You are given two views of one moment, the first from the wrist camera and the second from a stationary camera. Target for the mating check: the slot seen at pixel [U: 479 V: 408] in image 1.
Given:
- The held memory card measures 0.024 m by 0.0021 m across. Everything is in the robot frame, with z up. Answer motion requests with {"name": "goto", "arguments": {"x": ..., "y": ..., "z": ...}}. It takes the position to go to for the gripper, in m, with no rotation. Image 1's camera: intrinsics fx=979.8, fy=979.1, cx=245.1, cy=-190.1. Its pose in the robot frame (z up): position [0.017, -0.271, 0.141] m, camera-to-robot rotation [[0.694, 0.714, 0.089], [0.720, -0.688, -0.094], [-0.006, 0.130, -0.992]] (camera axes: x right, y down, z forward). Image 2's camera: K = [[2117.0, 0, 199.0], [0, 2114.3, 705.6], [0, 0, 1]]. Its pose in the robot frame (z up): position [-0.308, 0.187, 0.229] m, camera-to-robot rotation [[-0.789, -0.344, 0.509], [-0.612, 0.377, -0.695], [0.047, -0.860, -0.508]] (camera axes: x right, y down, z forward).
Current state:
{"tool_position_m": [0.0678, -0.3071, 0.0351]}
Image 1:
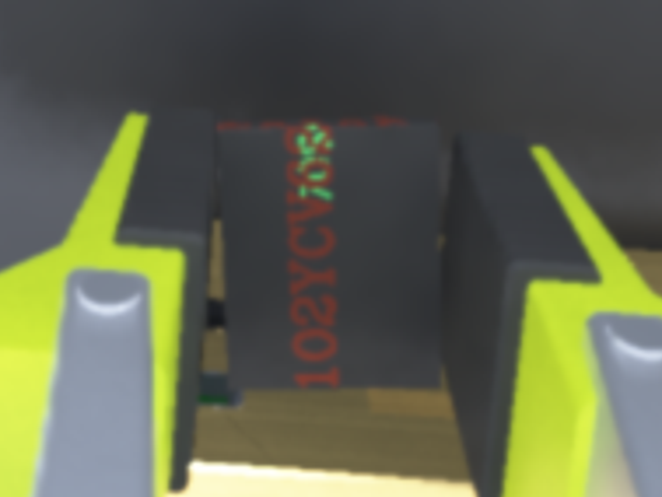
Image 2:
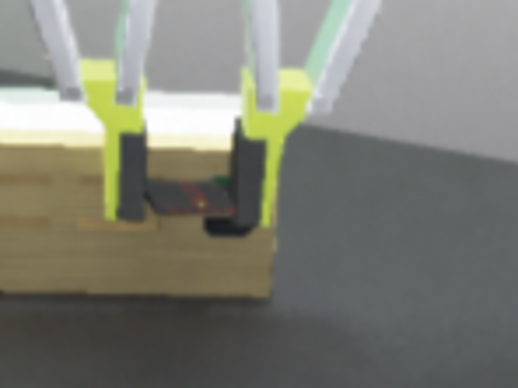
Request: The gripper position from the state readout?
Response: [0.0678, -0.3071, 0.0351]

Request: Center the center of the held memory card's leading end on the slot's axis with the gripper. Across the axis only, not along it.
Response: {"name": "goto", "arguments": {"x": 0.0806, "y": -0.2957, "z": 0.0342}}
